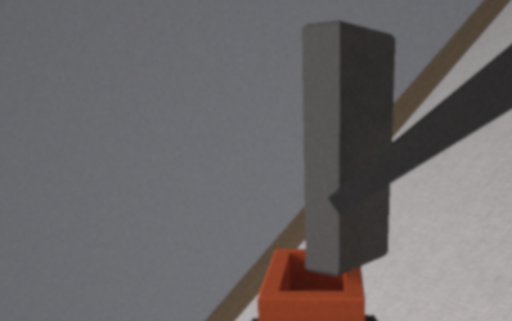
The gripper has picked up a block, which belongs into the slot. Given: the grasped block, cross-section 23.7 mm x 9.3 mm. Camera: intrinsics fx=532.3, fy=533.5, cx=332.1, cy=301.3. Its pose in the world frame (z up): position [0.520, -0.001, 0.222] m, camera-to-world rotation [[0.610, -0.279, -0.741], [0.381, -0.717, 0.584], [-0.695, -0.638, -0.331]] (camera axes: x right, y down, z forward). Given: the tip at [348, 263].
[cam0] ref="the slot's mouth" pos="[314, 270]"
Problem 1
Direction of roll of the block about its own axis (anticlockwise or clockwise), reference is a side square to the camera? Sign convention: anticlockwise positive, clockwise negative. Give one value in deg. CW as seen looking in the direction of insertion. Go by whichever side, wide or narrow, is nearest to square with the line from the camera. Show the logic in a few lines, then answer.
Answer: Across its tip, its midline runs from [336, 261] to [361, 266]
Square to the camera, that would run from [333, 263] to [364, 264]
So it's rolled about 32° clockwise
Answer: -32
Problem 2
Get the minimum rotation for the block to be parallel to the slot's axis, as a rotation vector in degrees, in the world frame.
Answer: [2, 1, -2]
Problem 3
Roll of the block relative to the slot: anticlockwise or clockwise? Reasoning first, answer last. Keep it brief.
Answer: Across its tip, its midline runs from [336, 261] to [361, 266]
Matched to the slot, that would run from [333, 263] to [364, 263]
So it's rolled about 33° clockwise
Answer: clockwise
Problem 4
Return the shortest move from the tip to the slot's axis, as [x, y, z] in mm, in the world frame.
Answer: [-6.6, -1.4, 5.9]
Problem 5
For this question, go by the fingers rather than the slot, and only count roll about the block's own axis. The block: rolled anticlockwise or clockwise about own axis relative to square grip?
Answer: clockwise
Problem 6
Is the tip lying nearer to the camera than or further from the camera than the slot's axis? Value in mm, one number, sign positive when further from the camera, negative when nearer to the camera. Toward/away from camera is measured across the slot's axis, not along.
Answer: -2.4
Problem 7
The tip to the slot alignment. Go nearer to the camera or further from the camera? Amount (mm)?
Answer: 2.4 mm further
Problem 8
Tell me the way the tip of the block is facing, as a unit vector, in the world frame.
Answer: [-0.51, -0.49, -0.71]
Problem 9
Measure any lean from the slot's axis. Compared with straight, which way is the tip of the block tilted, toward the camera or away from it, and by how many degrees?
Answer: Toward the camera, 3°
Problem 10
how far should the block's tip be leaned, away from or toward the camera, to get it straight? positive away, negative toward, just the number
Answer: +3°
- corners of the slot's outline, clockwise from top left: [289, 252], [344, 253], [345, 291], [278, 291]
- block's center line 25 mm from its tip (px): [350, 160]
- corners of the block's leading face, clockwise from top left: [310, 271], [358, 253], [383, 256], [337, 276]
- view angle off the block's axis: 75°
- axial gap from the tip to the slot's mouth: 2.5 mm
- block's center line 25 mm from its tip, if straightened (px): [350, 161]
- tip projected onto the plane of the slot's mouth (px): [348, 273]
